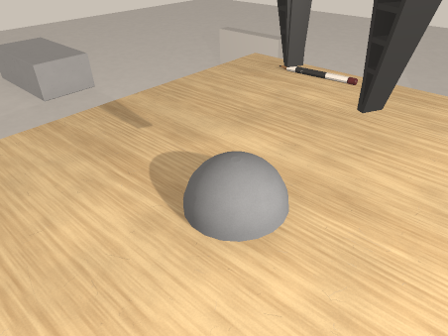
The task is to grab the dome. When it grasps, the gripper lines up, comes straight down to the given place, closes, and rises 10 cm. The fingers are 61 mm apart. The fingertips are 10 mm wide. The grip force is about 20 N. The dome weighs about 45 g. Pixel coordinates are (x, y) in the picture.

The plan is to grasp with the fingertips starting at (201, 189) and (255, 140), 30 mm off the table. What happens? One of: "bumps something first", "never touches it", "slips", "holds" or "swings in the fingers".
slips
